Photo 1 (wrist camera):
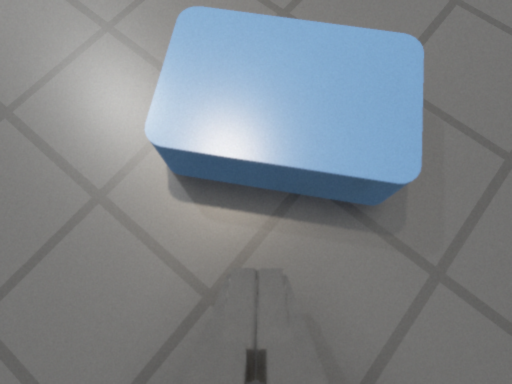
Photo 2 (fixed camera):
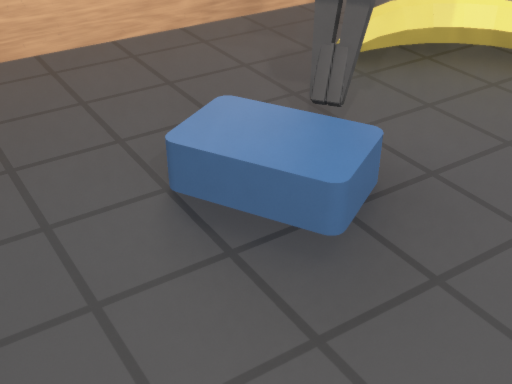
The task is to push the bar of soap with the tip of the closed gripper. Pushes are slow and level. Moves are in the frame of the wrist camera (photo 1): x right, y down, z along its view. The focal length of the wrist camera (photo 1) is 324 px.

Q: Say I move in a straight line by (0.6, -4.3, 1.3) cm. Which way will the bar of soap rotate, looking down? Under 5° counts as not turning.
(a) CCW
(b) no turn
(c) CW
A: b
